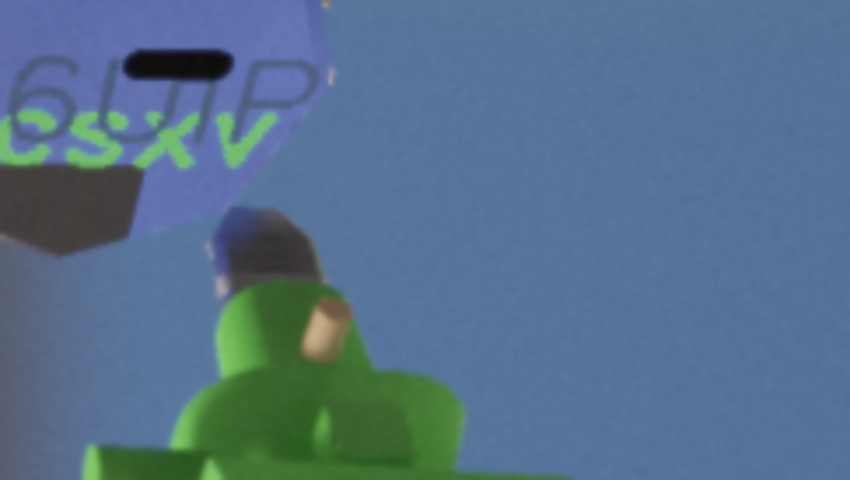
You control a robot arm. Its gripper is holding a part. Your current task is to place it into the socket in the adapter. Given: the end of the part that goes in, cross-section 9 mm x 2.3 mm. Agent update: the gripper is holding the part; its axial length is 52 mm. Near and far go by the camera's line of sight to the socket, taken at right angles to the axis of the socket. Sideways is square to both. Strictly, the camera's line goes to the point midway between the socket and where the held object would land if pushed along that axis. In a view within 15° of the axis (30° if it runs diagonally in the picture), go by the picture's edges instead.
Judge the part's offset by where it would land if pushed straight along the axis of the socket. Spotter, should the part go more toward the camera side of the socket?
Yes
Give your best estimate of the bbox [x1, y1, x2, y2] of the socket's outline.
[121, 48, 234, 81]
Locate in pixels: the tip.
[254, 213]
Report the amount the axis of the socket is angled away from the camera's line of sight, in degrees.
37
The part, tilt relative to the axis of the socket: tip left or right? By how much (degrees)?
2° right
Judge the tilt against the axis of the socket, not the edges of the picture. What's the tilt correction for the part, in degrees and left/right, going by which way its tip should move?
2° left
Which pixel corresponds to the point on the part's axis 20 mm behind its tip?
[297, 379]
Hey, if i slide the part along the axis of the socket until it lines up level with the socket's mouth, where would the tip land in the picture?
[213, 89]
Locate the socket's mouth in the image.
[178, 65]
